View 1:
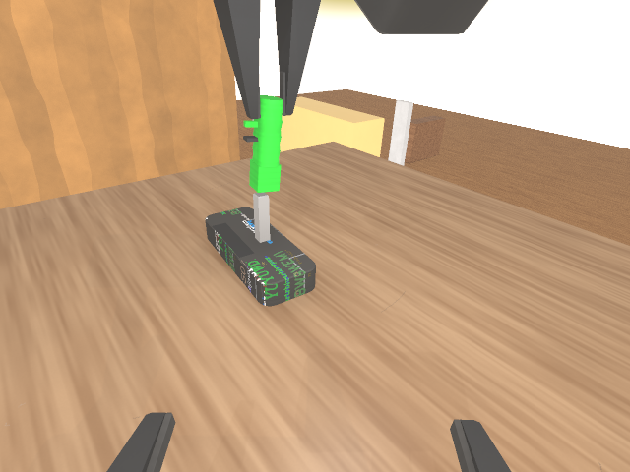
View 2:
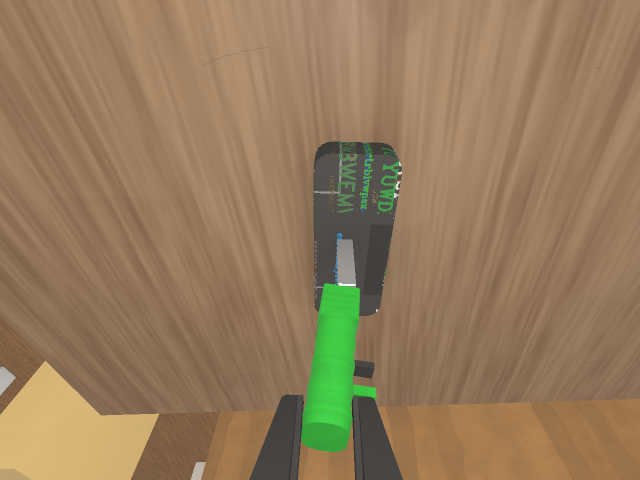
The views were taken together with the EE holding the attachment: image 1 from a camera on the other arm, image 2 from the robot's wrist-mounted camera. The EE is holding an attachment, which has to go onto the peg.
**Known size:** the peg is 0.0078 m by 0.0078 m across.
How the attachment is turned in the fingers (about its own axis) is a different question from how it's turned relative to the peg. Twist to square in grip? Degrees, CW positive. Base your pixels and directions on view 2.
-4°

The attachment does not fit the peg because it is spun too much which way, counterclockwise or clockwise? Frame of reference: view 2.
clockwise

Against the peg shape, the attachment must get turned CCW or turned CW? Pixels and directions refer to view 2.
CCW

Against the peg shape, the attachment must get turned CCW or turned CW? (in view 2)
CCW

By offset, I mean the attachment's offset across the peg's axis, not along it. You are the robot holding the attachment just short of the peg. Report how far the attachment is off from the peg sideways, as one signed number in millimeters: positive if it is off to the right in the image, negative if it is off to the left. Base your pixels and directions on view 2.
-3 mm

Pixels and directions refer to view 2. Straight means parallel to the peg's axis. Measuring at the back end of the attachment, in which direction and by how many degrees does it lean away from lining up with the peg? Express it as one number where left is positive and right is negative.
+5°

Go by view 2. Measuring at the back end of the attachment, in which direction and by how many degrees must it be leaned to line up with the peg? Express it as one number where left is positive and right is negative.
-5°

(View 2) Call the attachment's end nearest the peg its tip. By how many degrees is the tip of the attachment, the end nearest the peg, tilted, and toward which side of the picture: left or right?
5° to the right
